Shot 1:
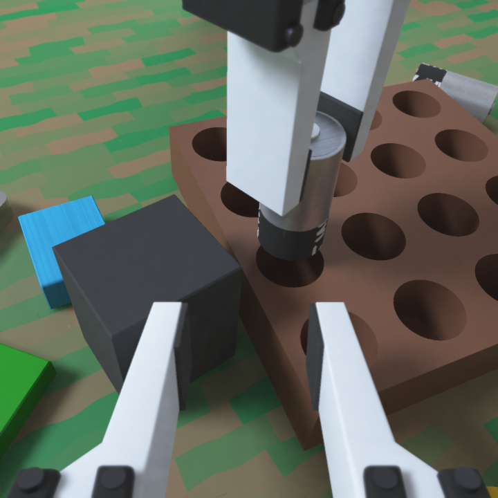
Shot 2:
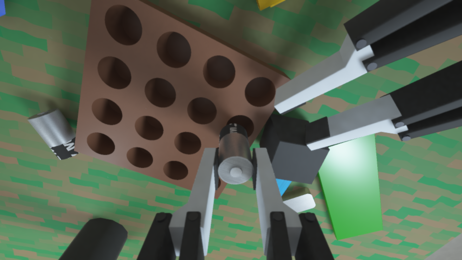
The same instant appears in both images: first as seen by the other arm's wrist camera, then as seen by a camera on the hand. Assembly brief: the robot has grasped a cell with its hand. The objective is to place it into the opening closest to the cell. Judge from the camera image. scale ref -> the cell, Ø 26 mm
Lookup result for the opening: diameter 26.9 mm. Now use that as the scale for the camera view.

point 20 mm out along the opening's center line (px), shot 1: (297, 224)
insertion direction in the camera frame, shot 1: [-0.07, 0.66, 0.75]
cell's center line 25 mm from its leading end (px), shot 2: (234, 151)
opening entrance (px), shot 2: (240, 127)
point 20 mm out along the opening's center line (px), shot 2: (240, 138)
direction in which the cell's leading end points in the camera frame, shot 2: [-0.05, -0.47, 0.88]
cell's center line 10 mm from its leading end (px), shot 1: (292, 218)
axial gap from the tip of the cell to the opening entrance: 5.0 mm
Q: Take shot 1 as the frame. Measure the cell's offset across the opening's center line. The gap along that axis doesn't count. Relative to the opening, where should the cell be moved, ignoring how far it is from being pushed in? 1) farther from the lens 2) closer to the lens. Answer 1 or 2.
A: 2
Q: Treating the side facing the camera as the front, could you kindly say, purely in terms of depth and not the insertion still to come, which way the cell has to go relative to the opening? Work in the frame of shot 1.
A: Toward the front
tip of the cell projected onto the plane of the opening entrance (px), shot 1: (288, 243)
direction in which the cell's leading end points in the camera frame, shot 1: [-0.03, 0.63, 0.78]
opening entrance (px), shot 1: (289, 259)
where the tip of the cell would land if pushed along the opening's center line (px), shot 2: (233, 132)
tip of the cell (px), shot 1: (290, 235)
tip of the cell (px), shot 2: (233, 135)
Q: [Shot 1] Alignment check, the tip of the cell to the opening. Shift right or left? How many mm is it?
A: right, 1.8 mm
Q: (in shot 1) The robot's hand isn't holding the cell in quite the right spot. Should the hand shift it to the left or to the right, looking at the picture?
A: It should shift it to the right.
